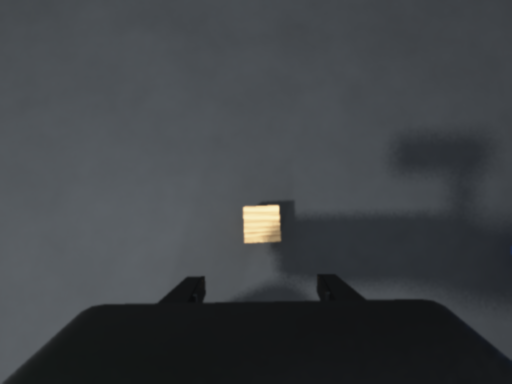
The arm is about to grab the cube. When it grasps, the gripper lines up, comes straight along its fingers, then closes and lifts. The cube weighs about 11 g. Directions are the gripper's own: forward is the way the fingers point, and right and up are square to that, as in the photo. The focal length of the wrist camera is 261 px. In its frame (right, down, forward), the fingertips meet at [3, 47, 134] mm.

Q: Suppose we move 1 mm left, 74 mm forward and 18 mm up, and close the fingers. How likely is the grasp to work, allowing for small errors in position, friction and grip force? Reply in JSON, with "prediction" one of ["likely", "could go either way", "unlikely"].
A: {"prediction": "likely"}
